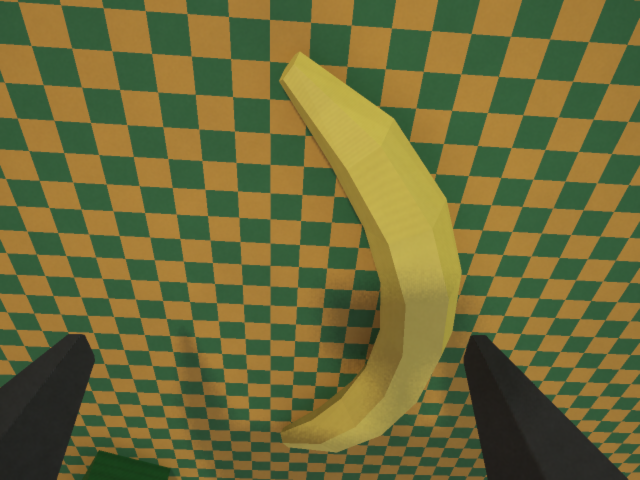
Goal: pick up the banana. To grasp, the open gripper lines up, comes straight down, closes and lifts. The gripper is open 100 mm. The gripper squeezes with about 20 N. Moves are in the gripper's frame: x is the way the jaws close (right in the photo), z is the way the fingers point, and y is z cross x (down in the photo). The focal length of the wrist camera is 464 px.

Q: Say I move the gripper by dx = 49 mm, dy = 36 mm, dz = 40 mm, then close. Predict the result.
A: It's held firmly, and lifts cleanly.

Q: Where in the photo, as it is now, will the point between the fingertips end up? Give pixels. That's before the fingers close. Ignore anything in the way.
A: (419, 324)

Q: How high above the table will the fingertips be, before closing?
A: 9 mm

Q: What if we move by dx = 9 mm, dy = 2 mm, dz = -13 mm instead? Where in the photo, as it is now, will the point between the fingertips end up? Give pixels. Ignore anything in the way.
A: (312, 393)

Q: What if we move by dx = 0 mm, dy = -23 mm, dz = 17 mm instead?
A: (278, 237)

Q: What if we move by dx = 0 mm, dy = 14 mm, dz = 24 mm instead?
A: (286, 315)

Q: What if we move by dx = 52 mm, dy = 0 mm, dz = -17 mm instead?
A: (492, 402)

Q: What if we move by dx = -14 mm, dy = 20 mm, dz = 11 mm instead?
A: (239, 359)

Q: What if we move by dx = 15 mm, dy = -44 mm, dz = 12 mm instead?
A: (340, 178)
